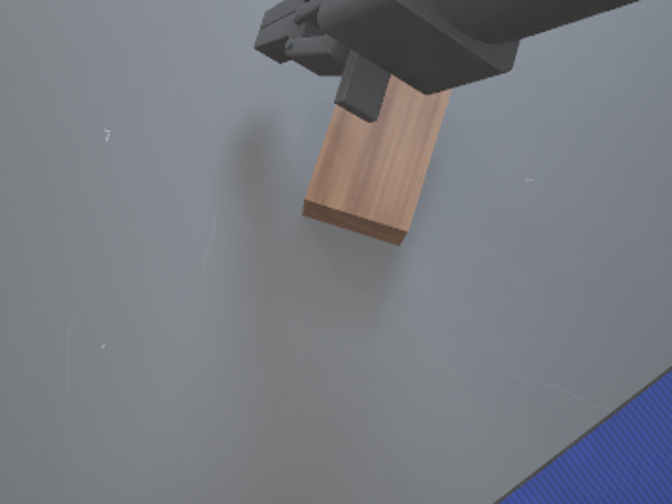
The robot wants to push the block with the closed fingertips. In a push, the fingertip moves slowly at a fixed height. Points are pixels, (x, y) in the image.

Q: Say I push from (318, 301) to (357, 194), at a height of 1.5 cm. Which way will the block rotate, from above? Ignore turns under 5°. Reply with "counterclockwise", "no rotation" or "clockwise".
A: no rotation
